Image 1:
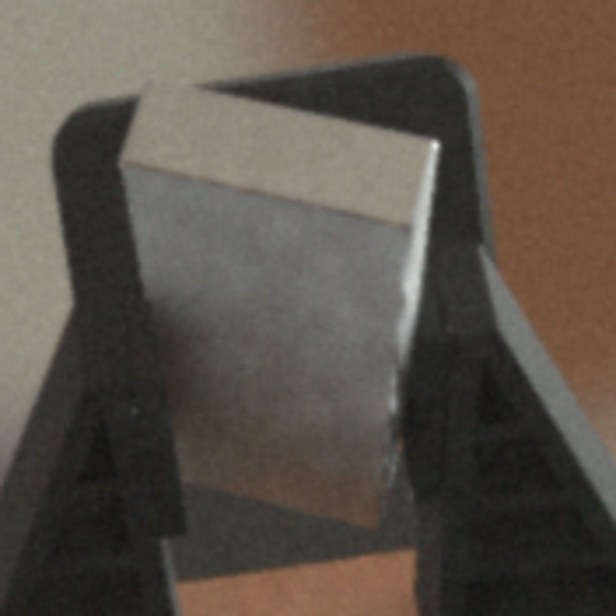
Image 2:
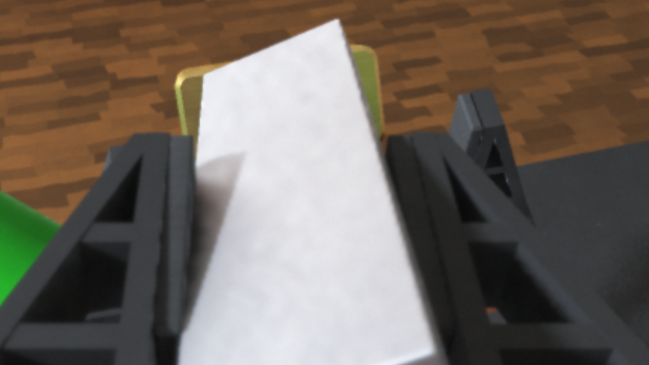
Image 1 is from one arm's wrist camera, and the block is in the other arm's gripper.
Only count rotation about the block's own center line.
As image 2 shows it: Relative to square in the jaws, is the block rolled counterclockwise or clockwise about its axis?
Counterclockwise
